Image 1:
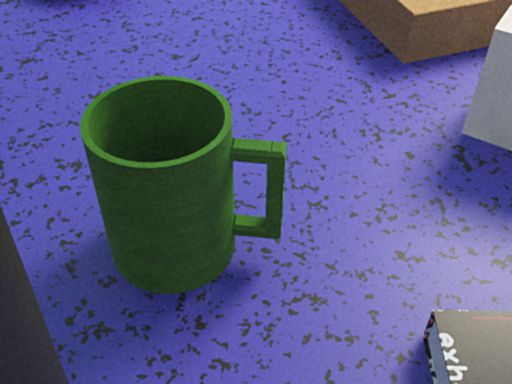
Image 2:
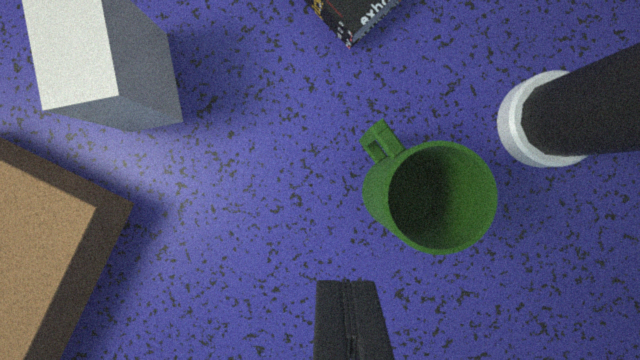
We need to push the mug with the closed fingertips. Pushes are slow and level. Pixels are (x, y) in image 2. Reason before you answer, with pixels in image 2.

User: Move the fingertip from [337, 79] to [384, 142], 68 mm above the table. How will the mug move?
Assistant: Center of mass: [408, 187]
The line of the push goes through the center of mass.
That leaves almost no lever to turn it.
Answer: It slides along with almost no turn.
